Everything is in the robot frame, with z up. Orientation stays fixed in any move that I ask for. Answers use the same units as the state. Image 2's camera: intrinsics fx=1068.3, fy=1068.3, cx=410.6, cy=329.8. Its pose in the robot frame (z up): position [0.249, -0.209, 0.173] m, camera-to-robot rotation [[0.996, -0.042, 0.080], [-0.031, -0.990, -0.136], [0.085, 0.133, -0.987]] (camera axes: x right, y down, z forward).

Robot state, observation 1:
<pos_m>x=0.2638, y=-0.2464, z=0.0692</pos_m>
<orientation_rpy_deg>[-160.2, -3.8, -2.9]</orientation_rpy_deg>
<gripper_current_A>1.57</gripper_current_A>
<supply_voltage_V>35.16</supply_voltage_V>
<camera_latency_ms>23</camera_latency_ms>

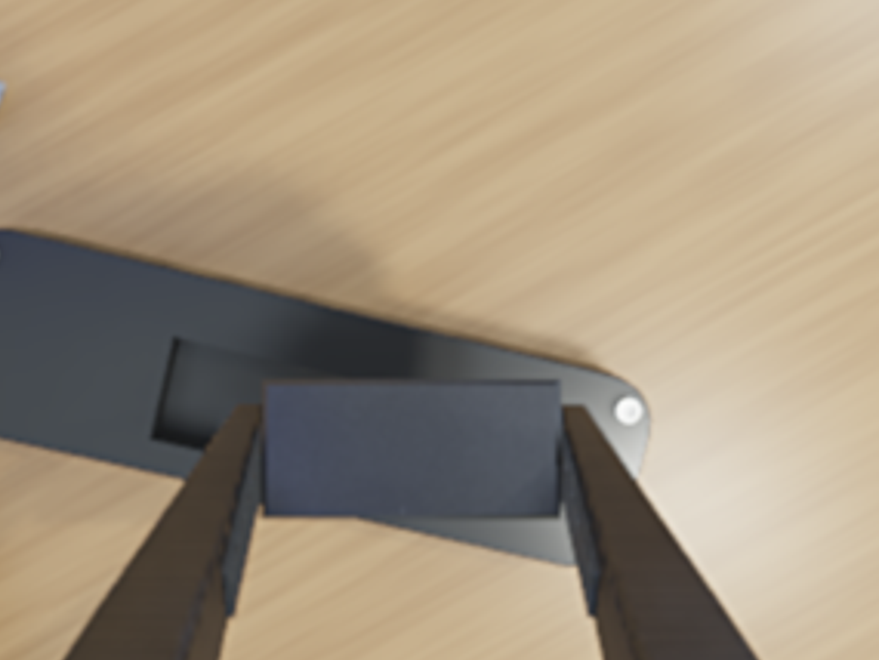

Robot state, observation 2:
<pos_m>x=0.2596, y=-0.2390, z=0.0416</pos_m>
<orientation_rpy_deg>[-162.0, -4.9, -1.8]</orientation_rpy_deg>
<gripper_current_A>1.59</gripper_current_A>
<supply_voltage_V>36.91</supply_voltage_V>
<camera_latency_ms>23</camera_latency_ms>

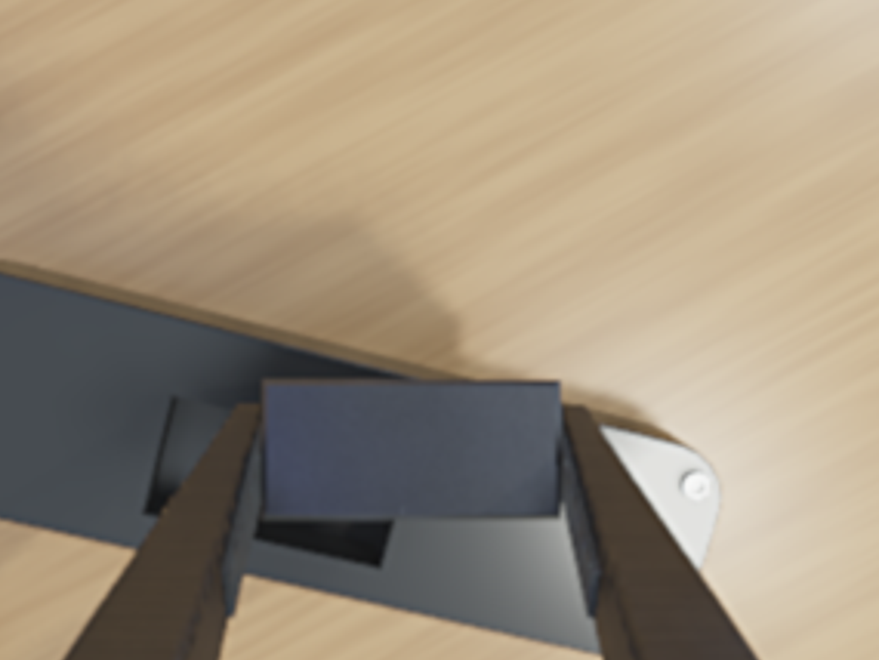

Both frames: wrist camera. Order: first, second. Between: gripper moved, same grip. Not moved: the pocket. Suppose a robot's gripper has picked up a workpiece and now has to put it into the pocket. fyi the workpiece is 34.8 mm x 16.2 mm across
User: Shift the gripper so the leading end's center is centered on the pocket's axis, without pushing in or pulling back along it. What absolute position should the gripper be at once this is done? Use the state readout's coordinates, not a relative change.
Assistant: x=0.2395, y=-0.2466, z=0.0416

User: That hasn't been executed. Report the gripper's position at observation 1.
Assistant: x=0.2638, y=-0.2464, z=0.0692
